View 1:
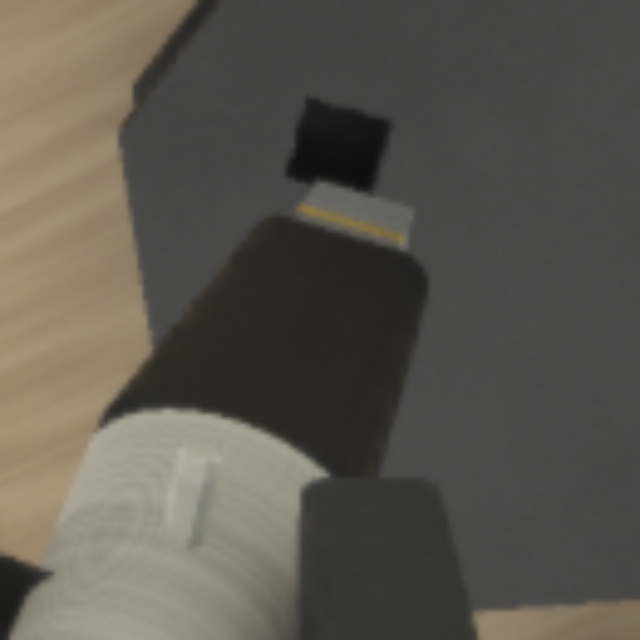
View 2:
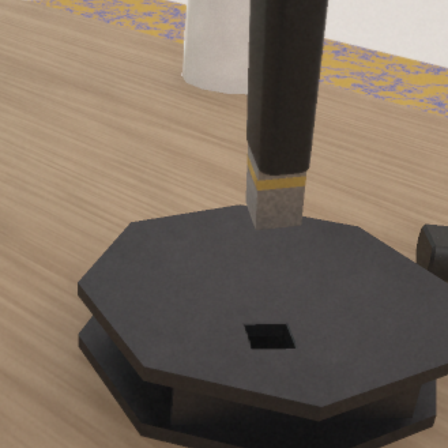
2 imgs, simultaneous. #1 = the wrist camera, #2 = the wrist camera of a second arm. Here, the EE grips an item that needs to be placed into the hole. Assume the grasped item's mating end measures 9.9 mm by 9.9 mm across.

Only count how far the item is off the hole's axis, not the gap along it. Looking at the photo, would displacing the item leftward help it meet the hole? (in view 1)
Yes
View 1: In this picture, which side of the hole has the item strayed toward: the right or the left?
It has strayed toward the right.
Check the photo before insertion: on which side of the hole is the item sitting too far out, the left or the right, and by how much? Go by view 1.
The right, 1.4 mm
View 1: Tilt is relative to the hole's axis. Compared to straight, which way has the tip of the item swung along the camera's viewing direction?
Away from the camera
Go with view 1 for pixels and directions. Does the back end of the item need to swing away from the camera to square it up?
Yes
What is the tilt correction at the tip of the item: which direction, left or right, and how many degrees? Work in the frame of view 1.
Left, 9°
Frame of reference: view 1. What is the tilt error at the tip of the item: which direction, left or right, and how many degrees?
Right, 9°
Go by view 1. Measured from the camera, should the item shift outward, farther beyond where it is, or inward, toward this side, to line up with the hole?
Outward
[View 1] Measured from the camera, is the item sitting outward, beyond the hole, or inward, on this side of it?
Inward
